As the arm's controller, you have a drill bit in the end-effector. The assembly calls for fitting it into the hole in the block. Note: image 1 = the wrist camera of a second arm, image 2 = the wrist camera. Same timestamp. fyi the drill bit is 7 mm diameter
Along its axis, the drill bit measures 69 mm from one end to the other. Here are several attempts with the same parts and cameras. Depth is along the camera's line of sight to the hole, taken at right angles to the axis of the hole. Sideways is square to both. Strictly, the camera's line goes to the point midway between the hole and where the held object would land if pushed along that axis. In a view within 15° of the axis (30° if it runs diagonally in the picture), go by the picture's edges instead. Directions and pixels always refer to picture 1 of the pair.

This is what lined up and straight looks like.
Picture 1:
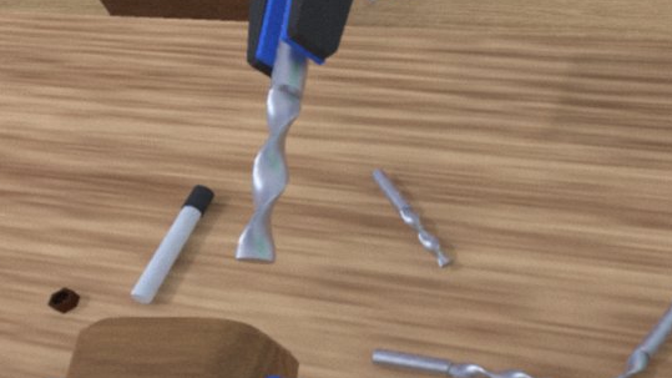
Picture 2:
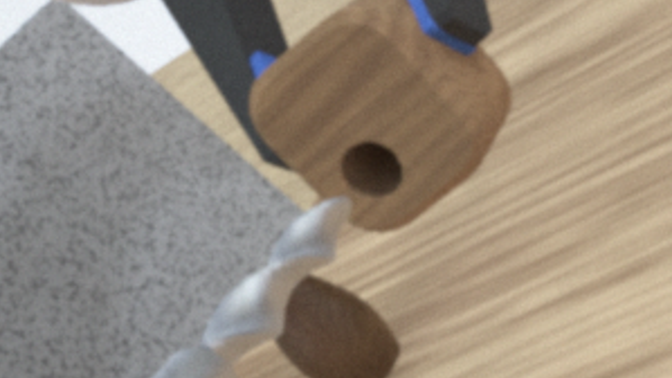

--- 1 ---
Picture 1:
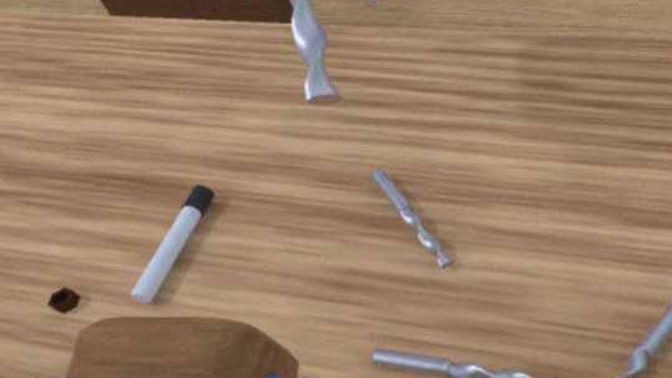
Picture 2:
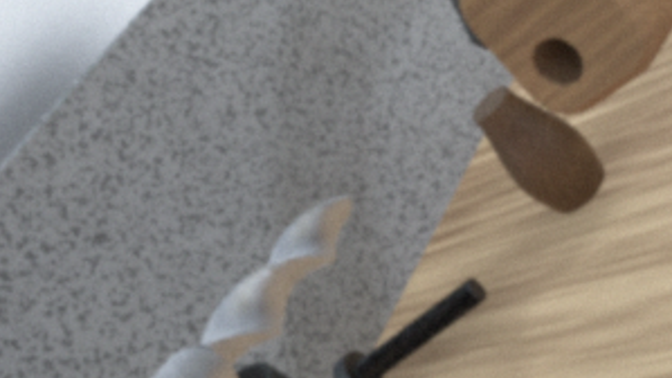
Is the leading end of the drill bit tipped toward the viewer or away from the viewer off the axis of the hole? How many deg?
7° toward
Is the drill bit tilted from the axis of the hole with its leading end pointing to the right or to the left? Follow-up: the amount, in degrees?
16° right

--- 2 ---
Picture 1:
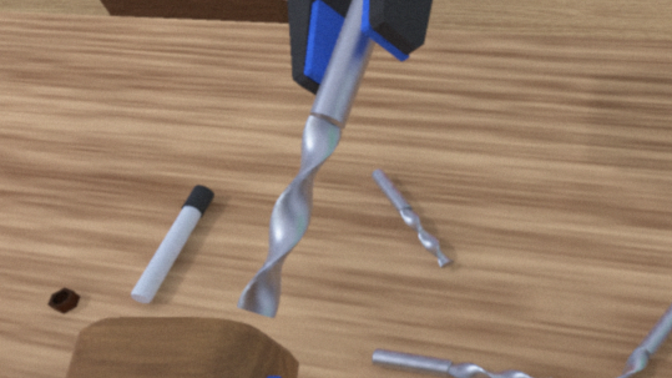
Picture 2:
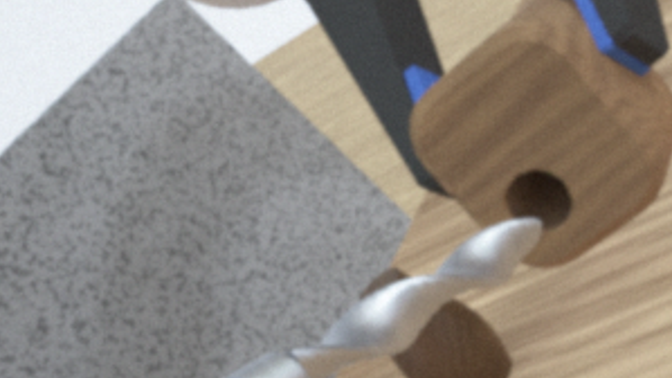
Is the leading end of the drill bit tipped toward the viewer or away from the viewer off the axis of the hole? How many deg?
20° away
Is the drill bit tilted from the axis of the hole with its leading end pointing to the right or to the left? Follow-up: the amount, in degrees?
10° left
